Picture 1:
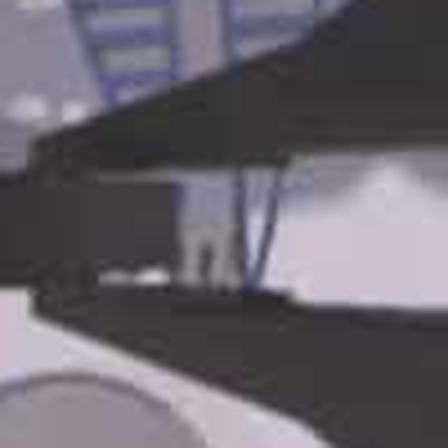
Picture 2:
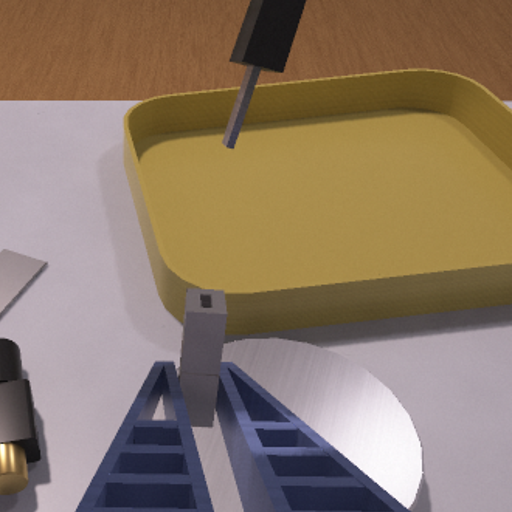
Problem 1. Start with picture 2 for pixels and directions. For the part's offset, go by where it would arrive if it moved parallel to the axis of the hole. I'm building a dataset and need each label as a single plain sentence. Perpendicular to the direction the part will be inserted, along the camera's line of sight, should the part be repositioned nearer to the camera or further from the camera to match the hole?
It should be repositioned further from the camera.
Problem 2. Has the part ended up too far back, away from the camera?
No
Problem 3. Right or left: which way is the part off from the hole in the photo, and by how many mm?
Right, 0.8 mm
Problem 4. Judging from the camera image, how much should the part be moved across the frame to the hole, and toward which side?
0.8 mm toward the left
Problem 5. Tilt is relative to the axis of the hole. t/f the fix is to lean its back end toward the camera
true
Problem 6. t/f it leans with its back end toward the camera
false
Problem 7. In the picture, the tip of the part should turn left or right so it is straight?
right
